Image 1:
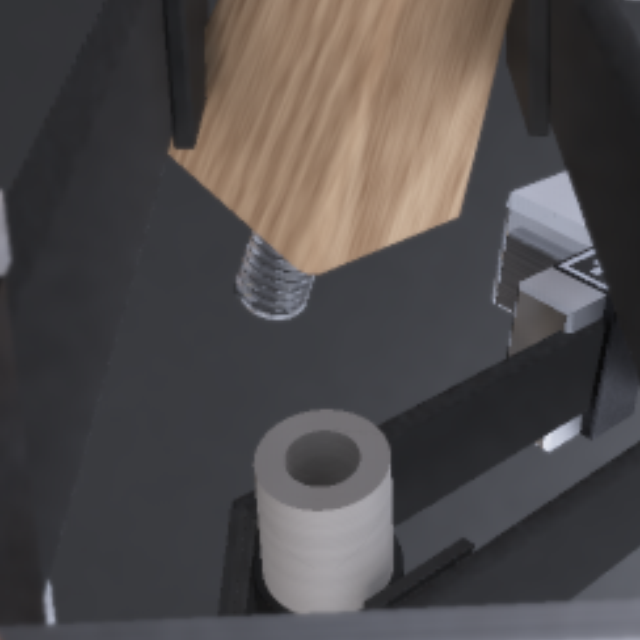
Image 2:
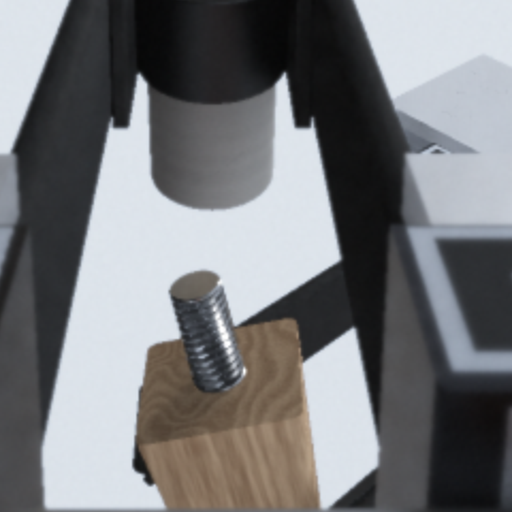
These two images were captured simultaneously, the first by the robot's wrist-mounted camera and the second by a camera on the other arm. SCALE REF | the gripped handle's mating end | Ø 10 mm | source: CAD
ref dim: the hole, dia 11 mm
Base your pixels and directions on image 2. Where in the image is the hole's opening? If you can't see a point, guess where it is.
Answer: (211, 169)

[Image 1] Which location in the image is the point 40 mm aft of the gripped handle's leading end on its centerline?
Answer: (356, 43)

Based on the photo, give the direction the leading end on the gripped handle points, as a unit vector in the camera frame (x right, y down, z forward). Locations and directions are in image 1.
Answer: [-0.30, 0.86, 0.41]

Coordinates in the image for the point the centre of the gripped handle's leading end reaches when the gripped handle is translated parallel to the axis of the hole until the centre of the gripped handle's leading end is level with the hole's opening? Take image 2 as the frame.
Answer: (193, 149)

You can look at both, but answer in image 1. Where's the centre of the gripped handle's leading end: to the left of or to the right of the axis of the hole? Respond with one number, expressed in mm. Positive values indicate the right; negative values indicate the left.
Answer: -5.9

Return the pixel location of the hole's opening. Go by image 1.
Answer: (322, 458)

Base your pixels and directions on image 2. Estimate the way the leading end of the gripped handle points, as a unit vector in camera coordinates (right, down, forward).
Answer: [-0.23, -0.93, -0.29]

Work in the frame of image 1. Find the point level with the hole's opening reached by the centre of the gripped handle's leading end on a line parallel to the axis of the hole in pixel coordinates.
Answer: (281, 467)

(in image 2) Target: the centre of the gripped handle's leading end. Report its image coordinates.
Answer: (194, 284)

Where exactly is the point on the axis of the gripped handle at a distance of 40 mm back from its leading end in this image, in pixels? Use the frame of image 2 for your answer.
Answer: (244, 466)

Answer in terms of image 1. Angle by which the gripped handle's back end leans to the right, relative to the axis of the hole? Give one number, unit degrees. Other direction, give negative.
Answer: 19

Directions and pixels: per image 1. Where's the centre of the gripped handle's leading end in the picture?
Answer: (269, 296)

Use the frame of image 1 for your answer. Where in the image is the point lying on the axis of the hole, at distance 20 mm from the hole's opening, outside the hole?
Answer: (316, 348)

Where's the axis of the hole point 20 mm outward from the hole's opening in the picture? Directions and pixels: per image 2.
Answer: (212, 261)

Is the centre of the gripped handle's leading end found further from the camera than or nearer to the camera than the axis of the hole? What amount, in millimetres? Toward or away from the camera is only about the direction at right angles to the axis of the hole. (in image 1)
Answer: nearer, 1.0 mm

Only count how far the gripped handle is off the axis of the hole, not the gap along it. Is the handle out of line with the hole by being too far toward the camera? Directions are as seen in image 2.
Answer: No

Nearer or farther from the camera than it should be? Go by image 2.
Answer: farther
